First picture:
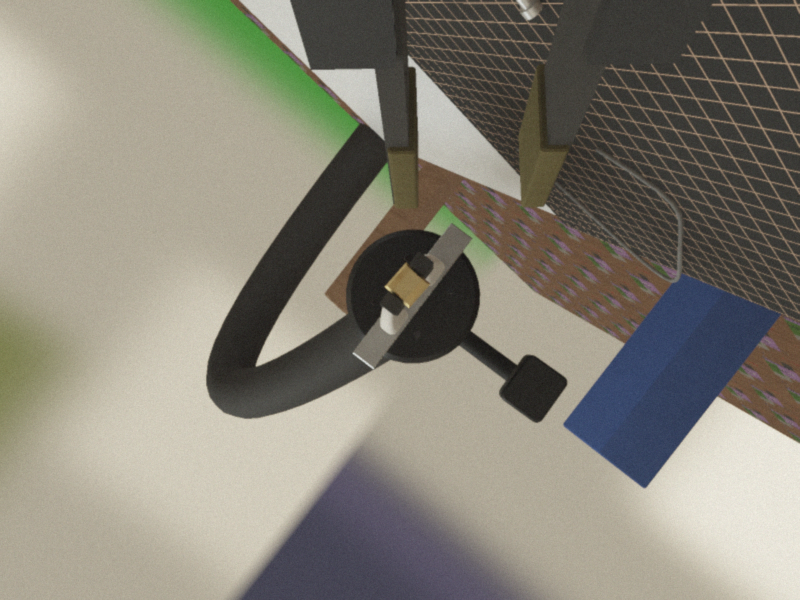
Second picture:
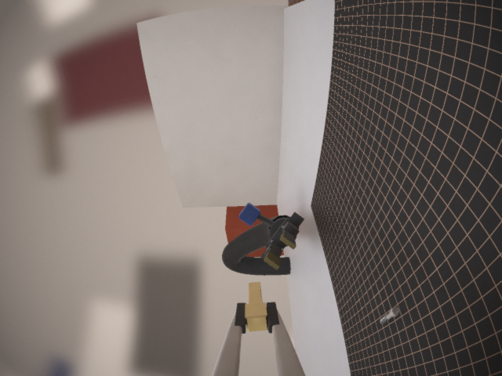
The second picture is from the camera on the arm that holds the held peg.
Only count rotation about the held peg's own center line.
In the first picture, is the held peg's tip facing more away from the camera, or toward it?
toward

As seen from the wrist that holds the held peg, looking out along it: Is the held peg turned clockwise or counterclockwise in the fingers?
counterclockwise
